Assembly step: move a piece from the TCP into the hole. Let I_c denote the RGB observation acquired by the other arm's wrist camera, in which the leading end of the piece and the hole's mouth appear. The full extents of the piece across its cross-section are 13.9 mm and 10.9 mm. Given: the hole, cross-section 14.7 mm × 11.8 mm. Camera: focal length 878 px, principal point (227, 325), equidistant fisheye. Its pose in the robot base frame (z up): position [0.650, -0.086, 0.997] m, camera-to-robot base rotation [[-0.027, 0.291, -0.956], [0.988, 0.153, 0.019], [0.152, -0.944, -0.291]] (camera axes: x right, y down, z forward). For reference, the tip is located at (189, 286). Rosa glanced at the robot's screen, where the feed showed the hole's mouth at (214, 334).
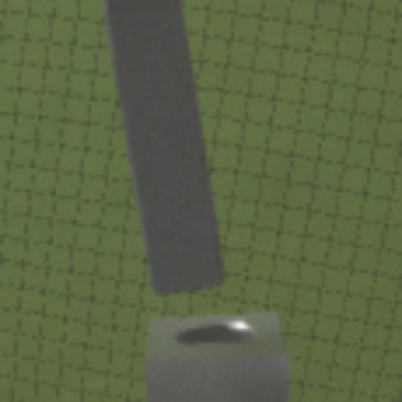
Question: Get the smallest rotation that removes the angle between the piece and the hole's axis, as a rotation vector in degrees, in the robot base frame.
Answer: [-7, -1, 0]
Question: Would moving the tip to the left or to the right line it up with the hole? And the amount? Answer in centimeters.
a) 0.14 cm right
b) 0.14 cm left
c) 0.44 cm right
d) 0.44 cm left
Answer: c
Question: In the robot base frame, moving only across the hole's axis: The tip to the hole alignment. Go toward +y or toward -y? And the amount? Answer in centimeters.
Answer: 0.43 cm +y
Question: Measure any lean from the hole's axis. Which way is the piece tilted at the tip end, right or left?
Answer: Right
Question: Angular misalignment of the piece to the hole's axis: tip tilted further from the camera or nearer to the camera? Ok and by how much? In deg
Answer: 0.9° further
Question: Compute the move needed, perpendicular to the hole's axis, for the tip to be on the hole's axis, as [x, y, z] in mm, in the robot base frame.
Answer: [0.0, 4.3, 0.8]
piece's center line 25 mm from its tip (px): (167, 153)
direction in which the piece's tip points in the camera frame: [0.15, 0.94, 0.31]
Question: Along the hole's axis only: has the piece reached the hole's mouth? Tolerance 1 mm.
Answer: no
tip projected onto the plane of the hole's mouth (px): (191, 334)
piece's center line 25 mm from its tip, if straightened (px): (184, 151)
